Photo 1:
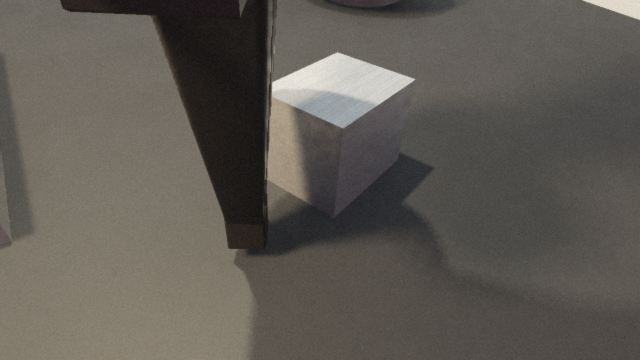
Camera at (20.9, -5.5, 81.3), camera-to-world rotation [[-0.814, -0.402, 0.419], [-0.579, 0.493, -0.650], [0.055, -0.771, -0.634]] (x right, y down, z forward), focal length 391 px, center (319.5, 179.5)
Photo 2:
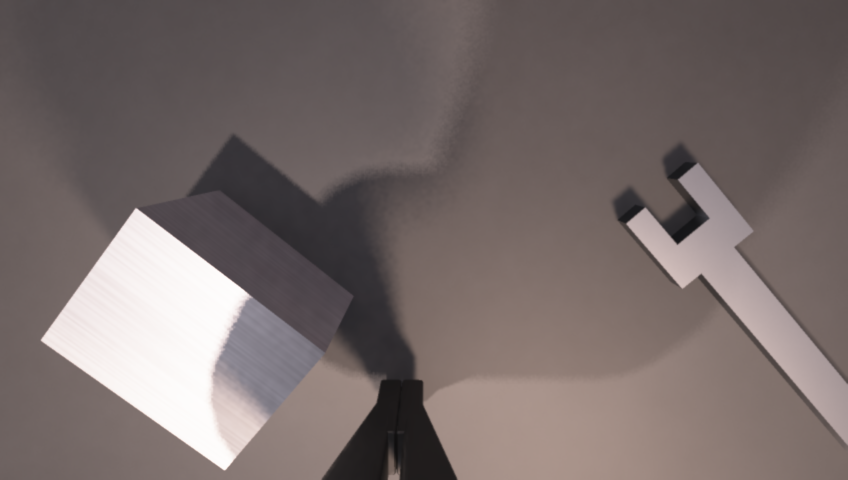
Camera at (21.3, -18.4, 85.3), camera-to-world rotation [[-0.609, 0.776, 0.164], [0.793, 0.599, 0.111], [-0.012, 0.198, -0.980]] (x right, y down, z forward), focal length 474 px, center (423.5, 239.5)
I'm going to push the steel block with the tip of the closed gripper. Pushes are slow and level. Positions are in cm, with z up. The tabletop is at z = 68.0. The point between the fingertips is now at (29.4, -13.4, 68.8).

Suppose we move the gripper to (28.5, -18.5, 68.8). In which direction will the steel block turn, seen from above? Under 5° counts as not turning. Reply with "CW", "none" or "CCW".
CCW
